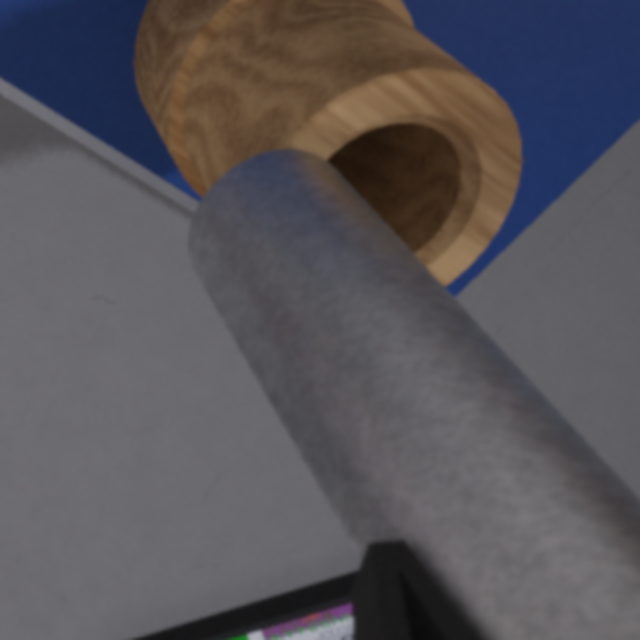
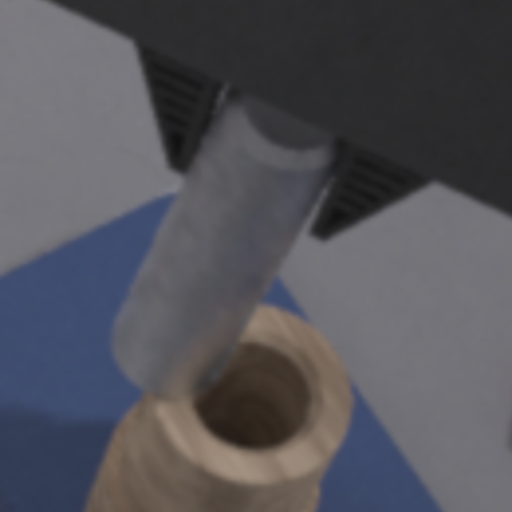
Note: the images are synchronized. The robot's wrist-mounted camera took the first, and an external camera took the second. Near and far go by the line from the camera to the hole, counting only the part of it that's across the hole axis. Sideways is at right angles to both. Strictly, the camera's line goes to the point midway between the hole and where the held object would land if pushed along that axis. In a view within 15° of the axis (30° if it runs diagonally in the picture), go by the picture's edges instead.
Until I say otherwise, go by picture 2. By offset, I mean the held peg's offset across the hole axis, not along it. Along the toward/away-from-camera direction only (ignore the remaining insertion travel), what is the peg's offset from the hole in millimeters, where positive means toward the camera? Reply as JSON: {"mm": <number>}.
{"mm": -1}

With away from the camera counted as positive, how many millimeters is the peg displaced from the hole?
1 mm

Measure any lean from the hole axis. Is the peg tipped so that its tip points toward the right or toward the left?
Its tip points toward the left.

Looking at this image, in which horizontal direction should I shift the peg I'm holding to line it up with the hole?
To the right.

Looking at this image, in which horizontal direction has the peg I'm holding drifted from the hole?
To the left.

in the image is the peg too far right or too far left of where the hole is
too far left
